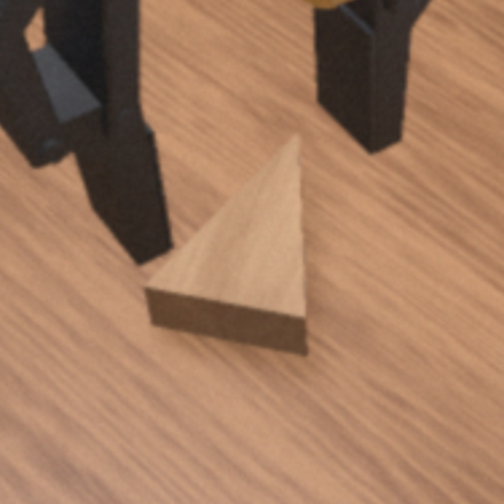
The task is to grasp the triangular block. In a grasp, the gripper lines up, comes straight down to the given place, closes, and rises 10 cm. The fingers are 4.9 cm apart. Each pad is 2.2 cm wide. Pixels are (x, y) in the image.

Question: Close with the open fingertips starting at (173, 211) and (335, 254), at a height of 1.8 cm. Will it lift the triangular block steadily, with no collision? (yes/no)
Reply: no
